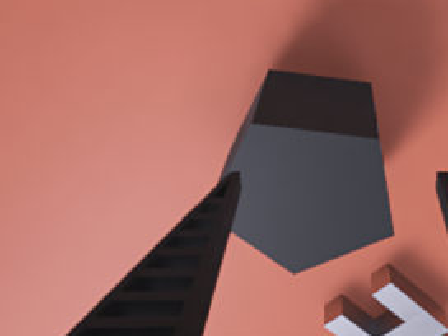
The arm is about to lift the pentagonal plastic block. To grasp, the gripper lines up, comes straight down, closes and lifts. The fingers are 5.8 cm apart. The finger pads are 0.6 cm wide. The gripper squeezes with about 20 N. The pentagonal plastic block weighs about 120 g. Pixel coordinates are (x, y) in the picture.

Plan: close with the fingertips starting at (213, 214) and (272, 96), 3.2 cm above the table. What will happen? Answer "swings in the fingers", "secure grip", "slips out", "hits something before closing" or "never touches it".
secure grip
